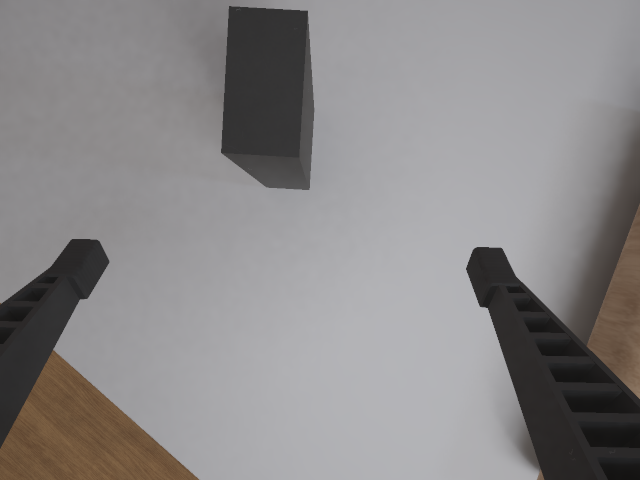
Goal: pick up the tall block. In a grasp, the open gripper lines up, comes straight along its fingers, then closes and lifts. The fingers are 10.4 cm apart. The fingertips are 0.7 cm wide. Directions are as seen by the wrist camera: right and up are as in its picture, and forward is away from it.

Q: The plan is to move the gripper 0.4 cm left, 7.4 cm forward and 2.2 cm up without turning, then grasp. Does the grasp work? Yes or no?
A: No
